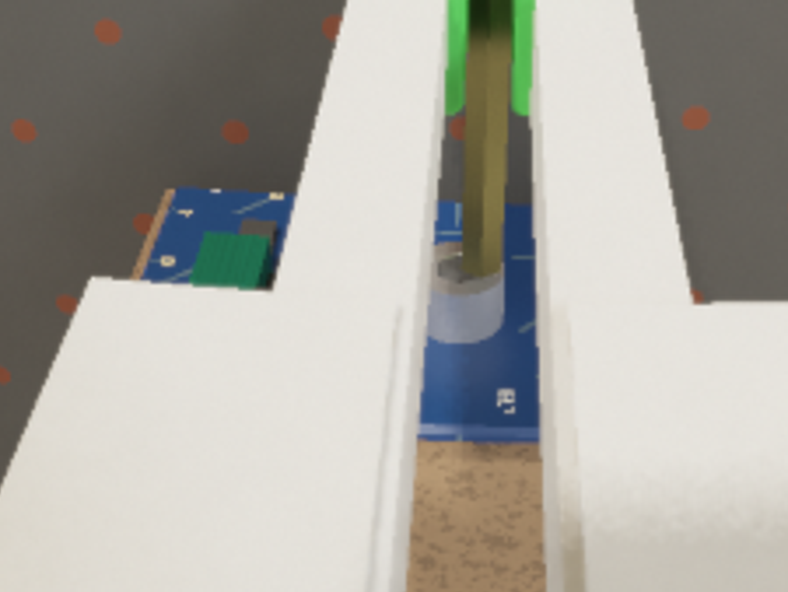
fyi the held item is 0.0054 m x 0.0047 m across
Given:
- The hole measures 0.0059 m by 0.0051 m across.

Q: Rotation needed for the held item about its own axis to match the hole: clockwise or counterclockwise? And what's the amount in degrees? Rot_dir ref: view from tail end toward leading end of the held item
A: Unclear from this view: somewhere between 12° clockwise and 19° counterclockwise. I'd look again from closer, or from another side.

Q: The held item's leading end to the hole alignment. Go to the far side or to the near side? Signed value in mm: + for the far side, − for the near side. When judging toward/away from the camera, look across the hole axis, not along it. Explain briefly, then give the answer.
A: Leading end at (481, 266), hole at (459, 267)
Gap along the axis ≈ 1.5 mm
Pushed straight in, it lands at (481, 276)
Its miss has a component of 8.2 px to the near side
Scale that way ≈ 5.03 px/mm
Offset = 8.2 / 5.03 = 1.6 mm
Final answer: +1.6

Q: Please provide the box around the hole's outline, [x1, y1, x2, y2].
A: [437, 253, 481, 281]

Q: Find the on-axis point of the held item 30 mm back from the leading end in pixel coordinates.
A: (489, 42)
